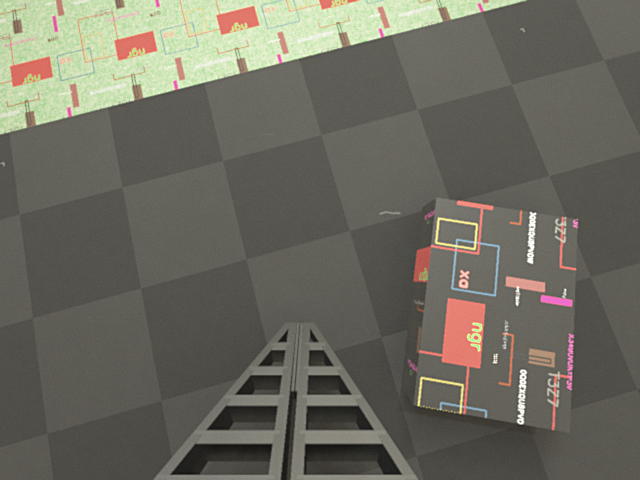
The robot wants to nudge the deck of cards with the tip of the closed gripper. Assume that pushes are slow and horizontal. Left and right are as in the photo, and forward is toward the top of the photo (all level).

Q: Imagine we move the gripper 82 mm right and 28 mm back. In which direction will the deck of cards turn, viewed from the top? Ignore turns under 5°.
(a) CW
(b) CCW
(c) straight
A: b

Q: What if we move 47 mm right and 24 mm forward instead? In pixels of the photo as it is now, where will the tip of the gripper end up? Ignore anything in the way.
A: (401, 272)

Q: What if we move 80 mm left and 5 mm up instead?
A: (117, 328)

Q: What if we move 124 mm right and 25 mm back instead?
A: (584, 386)
